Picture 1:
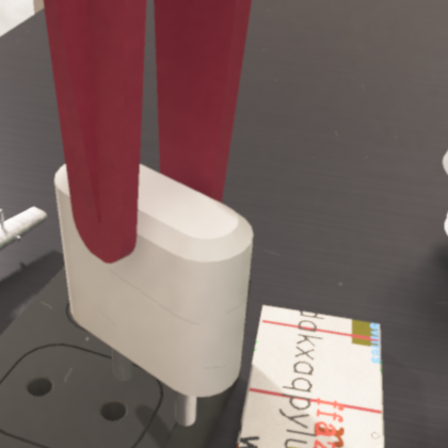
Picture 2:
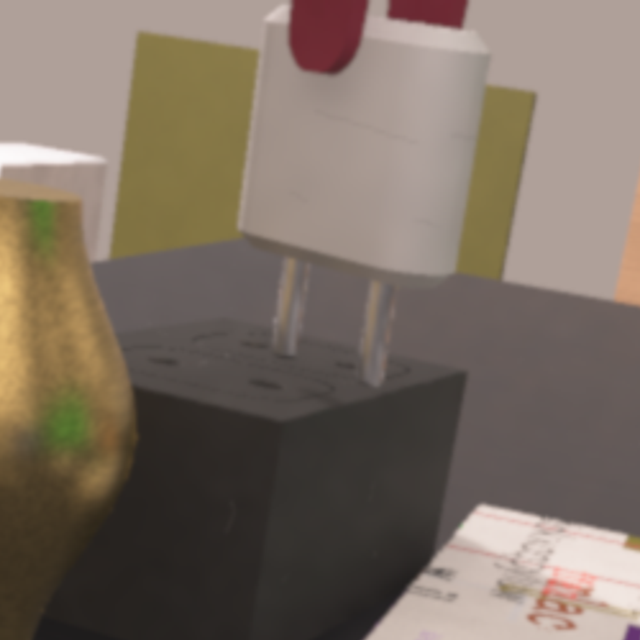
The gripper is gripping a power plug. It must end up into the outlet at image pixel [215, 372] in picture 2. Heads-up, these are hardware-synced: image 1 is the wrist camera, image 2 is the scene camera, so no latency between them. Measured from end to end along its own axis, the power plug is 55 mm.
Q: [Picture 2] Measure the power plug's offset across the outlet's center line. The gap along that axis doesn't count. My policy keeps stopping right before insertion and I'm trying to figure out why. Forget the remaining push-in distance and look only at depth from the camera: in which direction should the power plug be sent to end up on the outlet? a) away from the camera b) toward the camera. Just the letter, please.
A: a
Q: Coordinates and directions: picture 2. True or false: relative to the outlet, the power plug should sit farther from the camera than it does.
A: True
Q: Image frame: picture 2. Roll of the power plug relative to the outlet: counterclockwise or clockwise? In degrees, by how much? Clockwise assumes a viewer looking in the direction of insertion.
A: clockwise, 20°
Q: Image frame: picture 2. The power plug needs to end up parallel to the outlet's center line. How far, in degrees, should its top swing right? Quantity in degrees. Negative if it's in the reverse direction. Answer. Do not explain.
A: 1
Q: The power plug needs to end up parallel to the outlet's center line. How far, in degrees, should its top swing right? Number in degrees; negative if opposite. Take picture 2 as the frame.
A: 1
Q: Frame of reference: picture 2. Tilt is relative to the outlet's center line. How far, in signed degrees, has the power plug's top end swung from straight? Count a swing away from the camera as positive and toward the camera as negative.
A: -2°
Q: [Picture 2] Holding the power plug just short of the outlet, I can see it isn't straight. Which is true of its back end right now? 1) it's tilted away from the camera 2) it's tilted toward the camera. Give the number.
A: 2
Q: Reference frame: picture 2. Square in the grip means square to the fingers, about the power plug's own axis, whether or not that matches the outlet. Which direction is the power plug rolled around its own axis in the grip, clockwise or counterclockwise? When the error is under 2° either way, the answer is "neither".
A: counterclockwise
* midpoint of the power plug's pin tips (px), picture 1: [153, 396]
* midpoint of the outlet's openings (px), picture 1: [76, 397]
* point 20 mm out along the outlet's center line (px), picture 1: [69, 333]
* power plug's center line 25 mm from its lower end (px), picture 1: [151, 315]
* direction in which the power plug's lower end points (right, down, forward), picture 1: [-0.04, 0.78, 0.63]
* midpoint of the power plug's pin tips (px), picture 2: [325, 369]
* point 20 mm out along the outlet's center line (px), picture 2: [233, 250]
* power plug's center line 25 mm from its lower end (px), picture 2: [348, 214]
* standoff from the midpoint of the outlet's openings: 3.7 mm
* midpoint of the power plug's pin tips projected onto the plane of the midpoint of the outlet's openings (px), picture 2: [321, 392]
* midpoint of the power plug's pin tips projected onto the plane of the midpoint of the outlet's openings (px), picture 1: [153, 407]
